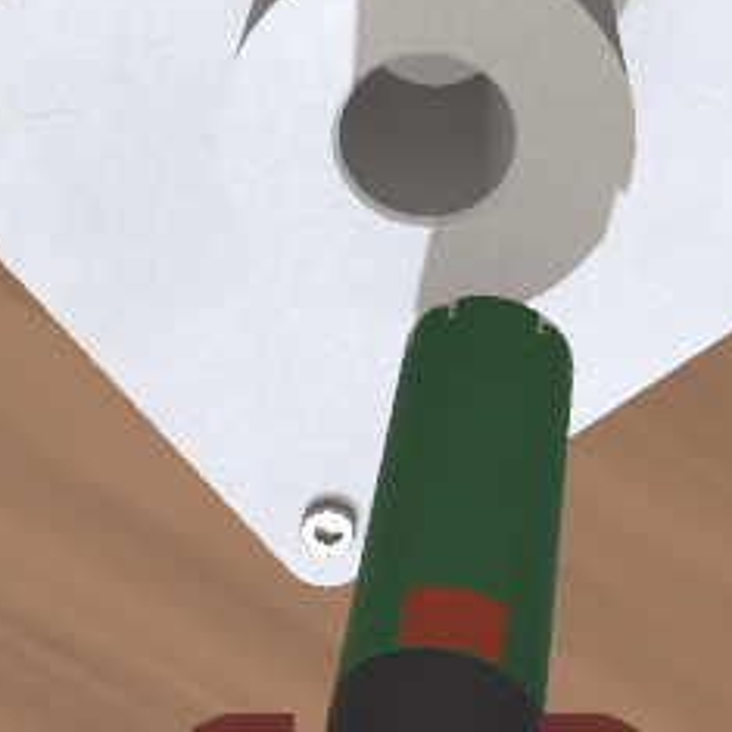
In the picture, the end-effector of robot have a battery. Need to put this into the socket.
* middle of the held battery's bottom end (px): [489, 357]
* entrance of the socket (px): [427, 140]
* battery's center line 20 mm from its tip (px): [448, 637]
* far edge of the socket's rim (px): [426, 220]
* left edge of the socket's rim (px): [338, 138]
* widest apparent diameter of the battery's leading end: 163 px
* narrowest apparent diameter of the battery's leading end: 123 px
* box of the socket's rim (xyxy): [338, 57, 517, 220]
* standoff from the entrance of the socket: 3 mm
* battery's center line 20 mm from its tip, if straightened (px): [493, 584]
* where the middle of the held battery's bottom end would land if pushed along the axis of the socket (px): [489, 330]

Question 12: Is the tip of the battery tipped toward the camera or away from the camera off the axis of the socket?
toward

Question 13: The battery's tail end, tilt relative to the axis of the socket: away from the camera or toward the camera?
away

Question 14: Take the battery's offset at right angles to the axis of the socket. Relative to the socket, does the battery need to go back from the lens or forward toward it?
Forward toward the lens, 13 mm.

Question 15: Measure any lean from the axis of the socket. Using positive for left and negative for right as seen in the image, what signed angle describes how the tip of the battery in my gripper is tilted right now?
-6°

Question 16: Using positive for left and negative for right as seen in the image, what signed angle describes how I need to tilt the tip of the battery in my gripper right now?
6°
